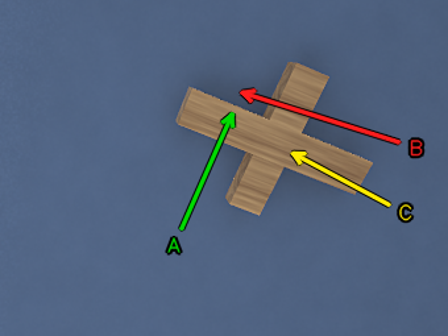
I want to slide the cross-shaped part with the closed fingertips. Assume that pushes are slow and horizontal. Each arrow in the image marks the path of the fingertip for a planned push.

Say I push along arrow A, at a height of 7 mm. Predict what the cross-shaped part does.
It slides, and turns clockwise by about 20° (seen from above).
